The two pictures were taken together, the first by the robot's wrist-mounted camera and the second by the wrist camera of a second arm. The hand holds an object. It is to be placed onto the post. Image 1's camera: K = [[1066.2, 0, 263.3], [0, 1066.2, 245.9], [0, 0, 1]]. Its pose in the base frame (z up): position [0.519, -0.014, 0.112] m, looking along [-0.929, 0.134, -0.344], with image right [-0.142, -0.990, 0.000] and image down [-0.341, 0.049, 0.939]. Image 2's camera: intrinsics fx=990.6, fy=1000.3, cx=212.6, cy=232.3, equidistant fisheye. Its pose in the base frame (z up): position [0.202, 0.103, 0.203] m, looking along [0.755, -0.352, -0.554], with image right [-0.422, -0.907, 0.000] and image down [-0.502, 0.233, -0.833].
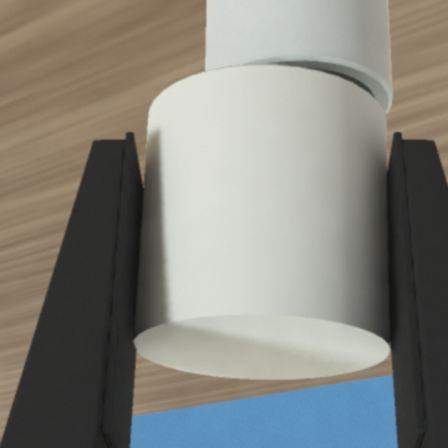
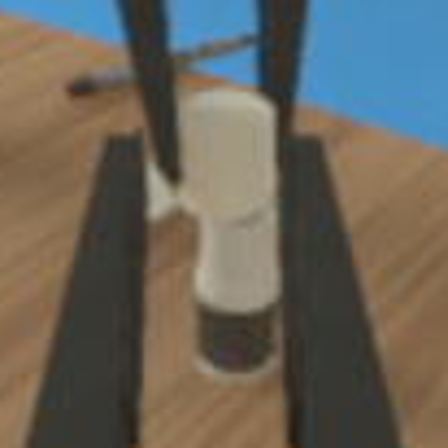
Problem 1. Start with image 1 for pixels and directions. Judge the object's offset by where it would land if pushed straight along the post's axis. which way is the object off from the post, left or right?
left

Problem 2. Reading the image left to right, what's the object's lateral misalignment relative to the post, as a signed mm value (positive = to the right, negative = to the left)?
-3.5 mm

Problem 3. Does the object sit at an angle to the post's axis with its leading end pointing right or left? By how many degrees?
Right, 1°

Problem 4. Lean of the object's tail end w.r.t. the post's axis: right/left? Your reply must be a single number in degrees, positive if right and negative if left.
-1

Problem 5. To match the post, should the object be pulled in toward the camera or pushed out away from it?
Pushed out

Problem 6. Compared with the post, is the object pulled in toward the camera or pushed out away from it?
Pulled in
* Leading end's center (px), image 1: x=267, y=122
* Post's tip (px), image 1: x=298, y=106
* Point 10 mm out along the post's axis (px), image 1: x=299, y=188
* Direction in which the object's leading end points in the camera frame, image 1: [0.02, -0.94, 0.34]
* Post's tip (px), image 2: x=238, y=202
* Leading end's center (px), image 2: x=225, y=195
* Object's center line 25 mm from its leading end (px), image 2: x=224, y=115
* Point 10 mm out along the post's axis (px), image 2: x=239, y=171
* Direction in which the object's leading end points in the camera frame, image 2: [0.02, 0.83, 0.56]
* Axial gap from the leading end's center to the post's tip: 2.4 mm
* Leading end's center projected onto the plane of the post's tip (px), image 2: x=225, y=203
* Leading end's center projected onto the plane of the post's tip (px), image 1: x=267, y=103

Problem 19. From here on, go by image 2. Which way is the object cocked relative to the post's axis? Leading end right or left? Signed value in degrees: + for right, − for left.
1

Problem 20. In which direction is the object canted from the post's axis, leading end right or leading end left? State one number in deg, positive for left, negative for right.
-1
